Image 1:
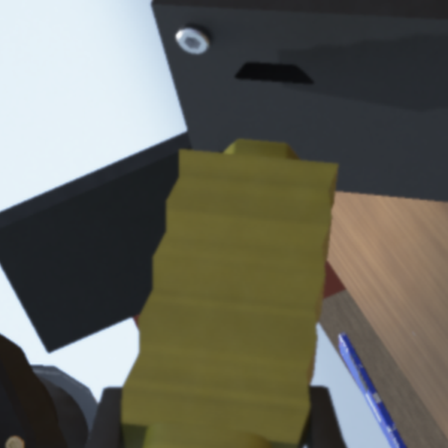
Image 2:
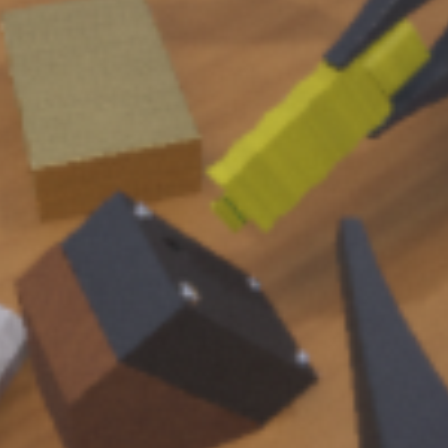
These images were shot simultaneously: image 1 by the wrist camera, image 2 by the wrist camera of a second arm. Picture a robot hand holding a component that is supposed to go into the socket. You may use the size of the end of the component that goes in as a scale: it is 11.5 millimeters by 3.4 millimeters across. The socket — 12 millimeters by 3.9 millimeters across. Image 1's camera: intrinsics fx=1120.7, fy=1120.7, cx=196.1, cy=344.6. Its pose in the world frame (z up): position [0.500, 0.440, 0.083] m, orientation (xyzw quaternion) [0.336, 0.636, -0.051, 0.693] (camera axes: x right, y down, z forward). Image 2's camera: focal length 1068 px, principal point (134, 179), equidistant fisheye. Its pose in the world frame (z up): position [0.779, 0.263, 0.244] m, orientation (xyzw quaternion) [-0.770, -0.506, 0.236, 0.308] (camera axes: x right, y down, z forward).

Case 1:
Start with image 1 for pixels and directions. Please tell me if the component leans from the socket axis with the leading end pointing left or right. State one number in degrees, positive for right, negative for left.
-4.5
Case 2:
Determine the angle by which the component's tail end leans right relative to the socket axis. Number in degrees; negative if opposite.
4.5
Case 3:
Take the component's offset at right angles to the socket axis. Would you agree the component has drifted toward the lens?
No
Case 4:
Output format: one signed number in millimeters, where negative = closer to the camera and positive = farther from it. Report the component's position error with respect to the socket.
1.0
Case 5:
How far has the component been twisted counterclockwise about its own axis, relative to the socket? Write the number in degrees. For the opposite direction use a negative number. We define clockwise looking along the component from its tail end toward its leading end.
-7.8
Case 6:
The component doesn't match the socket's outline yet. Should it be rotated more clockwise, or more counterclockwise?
It should be rotated more counterclockwise.
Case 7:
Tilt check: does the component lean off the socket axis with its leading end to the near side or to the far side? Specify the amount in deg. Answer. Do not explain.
far side, 9.9°
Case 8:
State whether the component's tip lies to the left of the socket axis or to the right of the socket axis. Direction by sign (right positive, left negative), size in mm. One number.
1.7
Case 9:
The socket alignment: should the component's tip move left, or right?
left
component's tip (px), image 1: (262, 149)
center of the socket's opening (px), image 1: (272, 72)
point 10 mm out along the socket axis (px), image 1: (256, 126)
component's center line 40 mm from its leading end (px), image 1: (221, 382)
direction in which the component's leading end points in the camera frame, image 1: [0.16, -0.79, 0.59]
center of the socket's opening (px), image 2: (176, 247)
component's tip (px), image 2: (220, 218)
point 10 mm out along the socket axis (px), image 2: (206, 219)
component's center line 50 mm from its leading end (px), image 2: (369, 75)
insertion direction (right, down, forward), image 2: [-0.71, 0.66, 0.23]
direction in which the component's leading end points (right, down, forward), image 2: [-0.73, 0.69, 0.04]
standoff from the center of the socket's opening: 12.8 mm
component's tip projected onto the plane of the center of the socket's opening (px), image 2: (181, 253)
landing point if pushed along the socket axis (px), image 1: (282, 80)
